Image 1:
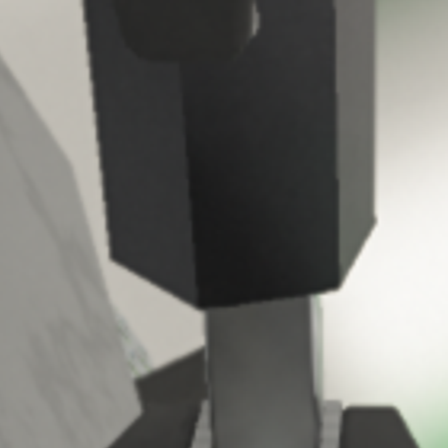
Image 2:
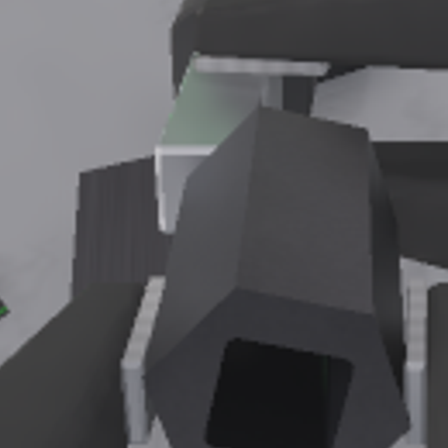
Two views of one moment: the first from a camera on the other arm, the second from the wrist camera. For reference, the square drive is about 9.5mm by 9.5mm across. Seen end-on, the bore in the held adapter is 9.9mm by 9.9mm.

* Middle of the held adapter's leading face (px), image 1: (246, 245)
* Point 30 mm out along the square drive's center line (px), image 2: (156, 351)
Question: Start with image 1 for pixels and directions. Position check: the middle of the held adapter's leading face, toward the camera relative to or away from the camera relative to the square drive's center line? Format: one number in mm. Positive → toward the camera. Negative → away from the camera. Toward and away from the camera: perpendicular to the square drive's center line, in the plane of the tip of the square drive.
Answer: 9
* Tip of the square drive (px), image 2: (204, 193)
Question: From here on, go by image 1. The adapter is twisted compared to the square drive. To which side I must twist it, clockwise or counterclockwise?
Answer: Counterclockwise
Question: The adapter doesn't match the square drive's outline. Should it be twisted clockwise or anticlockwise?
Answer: anticlockwise
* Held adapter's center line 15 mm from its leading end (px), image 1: (236, 64)
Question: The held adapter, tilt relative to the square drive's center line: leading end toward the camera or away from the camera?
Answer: Away
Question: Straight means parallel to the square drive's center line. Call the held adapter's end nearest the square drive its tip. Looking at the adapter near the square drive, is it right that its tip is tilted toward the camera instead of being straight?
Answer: No
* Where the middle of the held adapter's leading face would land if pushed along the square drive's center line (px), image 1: (246, 252)
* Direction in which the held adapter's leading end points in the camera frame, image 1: [0.00, 0.87, 0.49]
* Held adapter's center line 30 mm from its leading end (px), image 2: (281, 358)
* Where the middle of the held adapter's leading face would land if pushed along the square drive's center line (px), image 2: (293, 196)
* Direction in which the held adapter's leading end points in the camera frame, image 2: [-0.07, -0.39, 0.92]
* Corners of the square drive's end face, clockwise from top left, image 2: (160, 155), (244, 155), (248, 231), (165, 230)
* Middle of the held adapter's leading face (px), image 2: (292, 199)
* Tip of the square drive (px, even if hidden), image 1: (259, 206)
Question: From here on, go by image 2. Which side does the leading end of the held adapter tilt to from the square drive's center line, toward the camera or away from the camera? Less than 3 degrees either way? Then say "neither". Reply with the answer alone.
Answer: neither
